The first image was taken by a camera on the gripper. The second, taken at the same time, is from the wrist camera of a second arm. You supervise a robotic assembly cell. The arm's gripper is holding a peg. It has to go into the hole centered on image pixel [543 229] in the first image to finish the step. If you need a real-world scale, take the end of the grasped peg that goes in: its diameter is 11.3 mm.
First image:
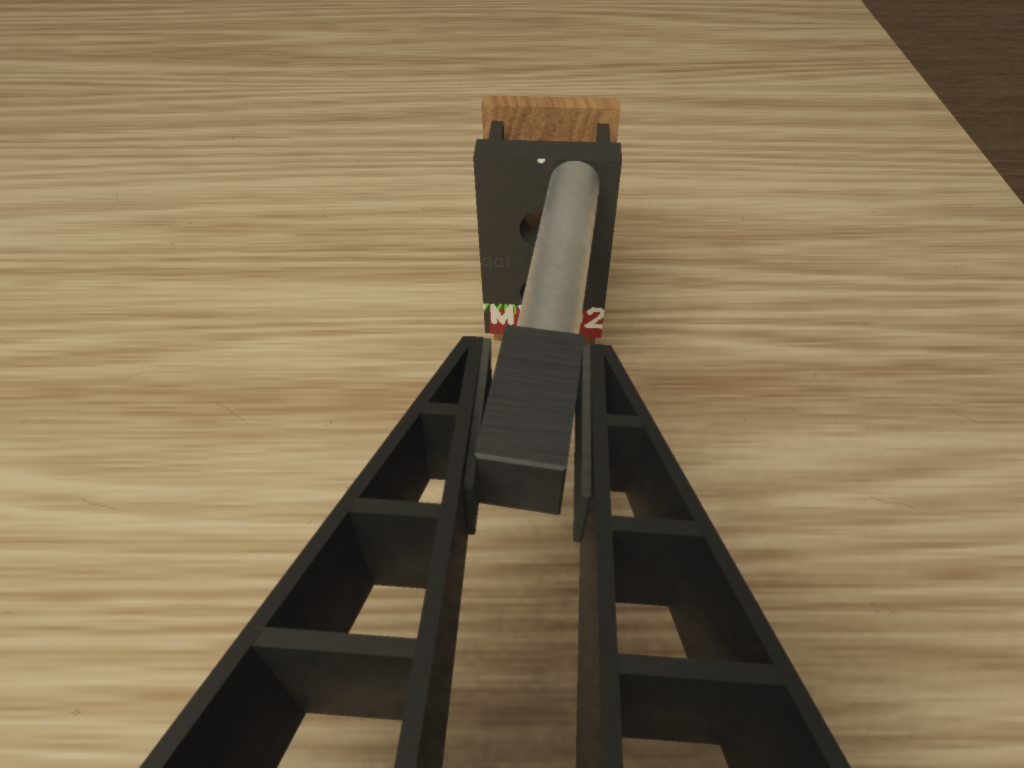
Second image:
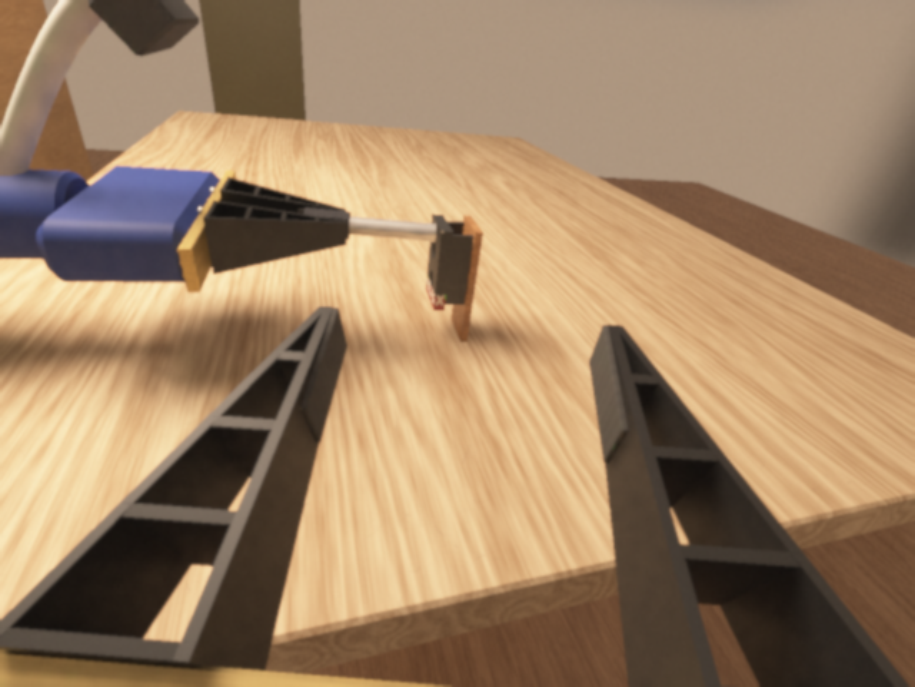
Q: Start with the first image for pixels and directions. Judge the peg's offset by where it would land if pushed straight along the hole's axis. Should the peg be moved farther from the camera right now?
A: Yes

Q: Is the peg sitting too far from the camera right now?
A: No

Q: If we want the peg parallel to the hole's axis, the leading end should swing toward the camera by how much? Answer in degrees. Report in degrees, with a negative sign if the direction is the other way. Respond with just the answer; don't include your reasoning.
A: 1.1

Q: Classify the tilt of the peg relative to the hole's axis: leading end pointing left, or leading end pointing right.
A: Right

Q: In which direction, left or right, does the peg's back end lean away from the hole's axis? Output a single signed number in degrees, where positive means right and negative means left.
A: -5.3

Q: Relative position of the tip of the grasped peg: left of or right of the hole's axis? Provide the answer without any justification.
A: Right

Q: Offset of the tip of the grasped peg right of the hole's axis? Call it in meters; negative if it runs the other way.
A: 0.007
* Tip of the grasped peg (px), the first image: (574, 183)
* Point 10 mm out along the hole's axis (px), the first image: (541, 256)
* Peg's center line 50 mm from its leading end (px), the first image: (546, 339)
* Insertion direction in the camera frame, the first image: [0.06, -0.76, 0.64]
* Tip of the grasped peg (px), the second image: (435, 232)
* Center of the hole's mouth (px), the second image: (433, 249)
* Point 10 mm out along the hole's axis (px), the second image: (419, 249)
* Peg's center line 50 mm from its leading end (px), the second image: (356, 226)
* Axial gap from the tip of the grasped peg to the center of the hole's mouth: 0.002 m
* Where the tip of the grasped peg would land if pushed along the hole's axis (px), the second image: (437, 233)
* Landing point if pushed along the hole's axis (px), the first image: (574, 179)

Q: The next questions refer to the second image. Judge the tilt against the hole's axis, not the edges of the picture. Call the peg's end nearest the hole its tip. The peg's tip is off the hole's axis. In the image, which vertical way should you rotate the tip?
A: Up
